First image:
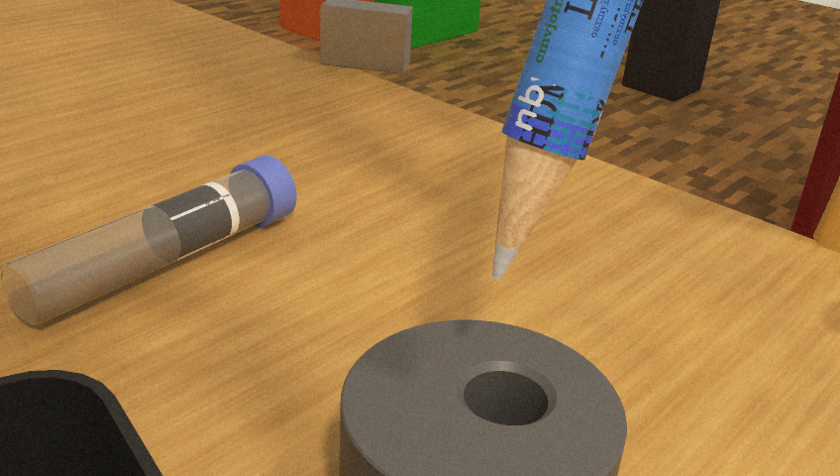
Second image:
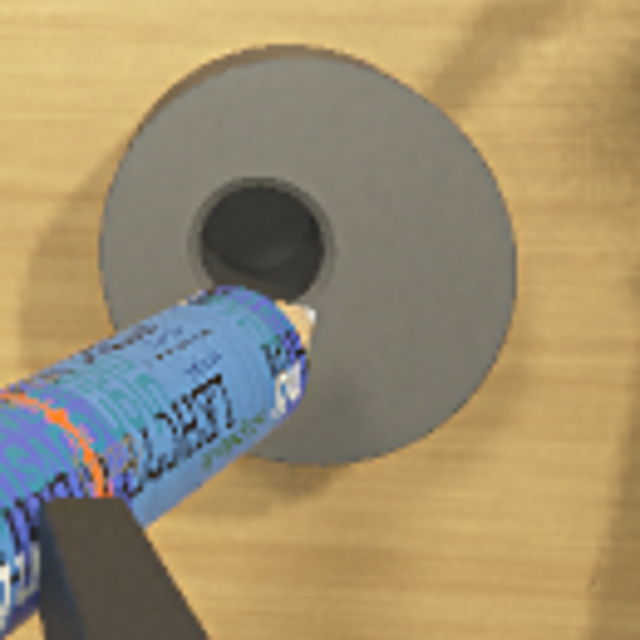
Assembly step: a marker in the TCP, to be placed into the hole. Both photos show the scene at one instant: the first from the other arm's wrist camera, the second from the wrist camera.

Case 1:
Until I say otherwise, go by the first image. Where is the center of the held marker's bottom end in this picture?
[496, 277]
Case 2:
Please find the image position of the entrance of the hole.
[506, 391]
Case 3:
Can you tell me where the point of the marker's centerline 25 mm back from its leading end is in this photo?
[537, 160]
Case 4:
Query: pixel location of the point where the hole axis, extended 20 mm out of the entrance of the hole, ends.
[517, 316]
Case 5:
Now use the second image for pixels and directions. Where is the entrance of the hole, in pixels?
[261, 249]
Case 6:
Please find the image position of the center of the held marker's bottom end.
[309, 314]
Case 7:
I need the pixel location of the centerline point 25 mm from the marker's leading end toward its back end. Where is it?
[244, 354]
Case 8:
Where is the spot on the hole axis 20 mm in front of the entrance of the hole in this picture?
[266, 275]
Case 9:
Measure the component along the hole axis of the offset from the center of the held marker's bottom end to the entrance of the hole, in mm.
30.3
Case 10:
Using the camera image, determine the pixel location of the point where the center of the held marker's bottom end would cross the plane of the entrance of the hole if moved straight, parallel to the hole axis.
[296, 269]
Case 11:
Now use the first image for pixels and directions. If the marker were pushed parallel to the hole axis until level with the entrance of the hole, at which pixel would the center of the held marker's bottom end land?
[481, 395]
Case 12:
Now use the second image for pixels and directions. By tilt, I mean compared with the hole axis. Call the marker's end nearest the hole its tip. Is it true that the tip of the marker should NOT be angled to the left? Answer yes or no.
no
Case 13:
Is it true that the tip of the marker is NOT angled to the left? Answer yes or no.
yes
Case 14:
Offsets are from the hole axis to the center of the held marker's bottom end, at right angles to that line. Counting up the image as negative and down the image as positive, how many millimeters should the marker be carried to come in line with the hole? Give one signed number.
-2.9 mm
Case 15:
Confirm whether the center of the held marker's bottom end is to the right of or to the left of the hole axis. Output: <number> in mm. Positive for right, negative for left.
5.2
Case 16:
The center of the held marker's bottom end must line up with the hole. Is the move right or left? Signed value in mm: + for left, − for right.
5.2
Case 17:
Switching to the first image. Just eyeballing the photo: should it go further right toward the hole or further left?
It should go further right.
